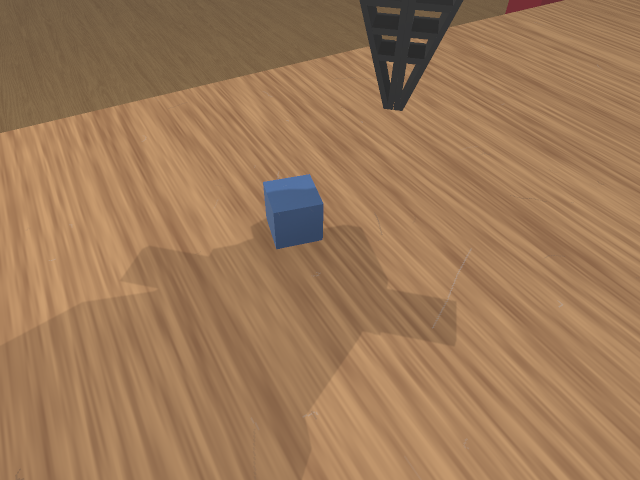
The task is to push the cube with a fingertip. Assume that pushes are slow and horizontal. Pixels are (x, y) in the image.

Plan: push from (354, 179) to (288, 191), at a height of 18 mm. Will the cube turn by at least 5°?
Yes.
